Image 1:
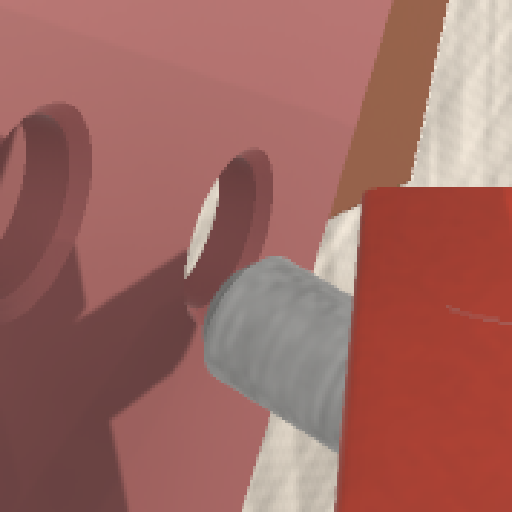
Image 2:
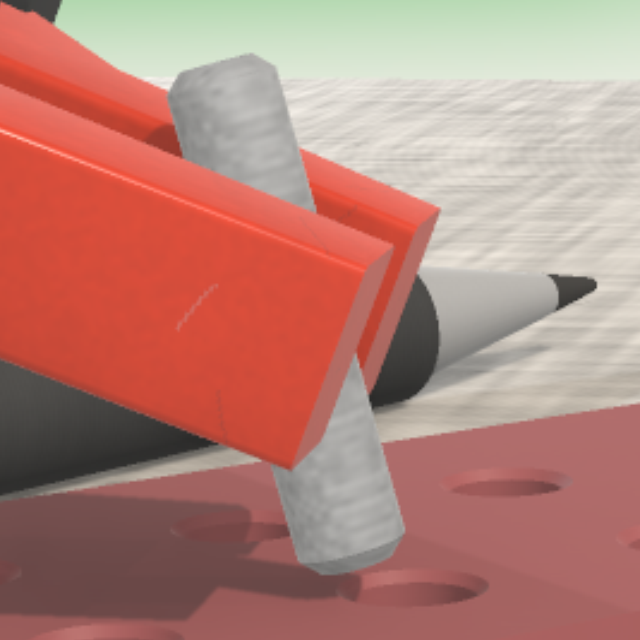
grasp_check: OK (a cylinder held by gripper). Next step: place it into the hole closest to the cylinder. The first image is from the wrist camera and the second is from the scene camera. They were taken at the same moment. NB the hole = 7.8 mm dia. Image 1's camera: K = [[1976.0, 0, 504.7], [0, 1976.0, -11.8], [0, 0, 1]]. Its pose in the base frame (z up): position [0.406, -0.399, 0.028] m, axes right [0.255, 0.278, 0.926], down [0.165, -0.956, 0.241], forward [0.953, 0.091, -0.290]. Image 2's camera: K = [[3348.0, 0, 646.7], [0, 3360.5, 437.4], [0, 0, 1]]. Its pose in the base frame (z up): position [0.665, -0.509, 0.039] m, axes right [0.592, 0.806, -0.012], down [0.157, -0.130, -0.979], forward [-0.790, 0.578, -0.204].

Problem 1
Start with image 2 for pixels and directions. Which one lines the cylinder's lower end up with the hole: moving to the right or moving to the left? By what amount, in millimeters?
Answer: right, 3 mm
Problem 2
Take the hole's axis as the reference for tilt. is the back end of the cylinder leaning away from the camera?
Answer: yes
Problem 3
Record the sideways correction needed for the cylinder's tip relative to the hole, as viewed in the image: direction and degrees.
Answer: Left, 14°
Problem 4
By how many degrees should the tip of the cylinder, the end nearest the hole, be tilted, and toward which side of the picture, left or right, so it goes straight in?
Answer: 14° to the left
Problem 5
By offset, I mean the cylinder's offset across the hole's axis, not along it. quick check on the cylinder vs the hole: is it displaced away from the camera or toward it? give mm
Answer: toward the camera, 1 mm
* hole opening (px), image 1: [230, 236]
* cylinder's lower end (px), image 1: [234, 307]
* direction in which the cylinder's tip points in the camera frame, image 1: [-0.80, -0.37, 0.47]
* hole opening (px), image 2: [412, 587]
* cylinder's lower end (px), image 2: [356, 563]
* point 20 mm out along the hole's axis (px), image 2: [403, 256]
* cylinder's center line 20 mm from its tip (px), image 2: [265, 239]
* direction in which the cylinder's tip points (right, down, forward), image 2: [0.25, 0.95, 0.15]
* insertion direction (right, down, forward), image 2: [0.01, 0.98, 0.20]
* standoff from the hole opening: 2 mm
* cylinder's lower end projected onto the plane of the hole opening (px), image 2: [357, 592]
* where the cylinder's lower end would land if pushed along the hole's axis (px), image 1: [203, 297]
